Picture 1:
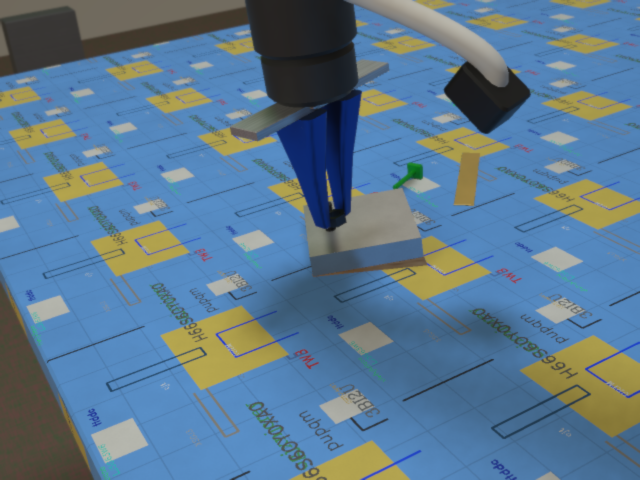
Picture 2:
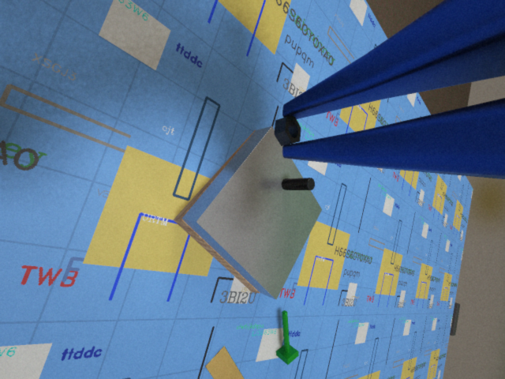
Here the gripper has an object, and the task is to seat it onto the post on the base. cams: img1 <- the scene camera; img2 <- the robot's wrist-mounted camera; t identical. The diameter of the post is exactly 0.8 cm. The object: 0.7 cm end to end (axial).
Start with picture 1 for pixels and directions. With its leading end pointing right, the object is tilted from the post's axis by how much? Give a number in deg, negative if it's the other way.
+6

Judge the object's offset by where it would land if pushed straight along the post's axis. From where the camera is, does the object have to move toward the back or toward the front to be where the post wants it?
back

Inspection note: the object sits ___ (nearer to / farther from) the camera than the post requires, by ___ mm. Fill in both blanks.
Nearer to, 41.7 mm
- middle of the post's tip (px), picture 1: (326, 203)
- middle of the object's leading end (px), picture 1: (337, 222)
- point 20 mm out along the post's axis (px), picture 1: (321, 178)
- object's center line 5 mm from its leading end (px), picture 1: (335, 216)
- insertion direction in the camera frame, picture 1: [0.17, 0.87, 0.47]
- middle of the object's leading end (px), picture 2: (282, 132)
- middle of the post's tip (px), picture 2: (311, 184)
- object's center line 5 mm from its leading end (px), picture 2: (290, 130)
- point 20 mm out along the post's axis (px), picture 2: (342, 183)
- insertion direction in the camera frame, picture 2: [-0.68, -0.01, 0.74]
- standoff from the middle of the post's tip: 5.1 mm
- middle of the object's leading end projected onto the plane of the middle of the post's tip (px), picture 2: (274, 134)
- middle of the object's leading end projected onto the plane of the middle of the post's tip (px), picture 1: (338, 229)

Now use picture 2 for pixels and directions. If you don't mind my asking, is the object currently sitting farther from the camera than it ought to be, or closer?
closer
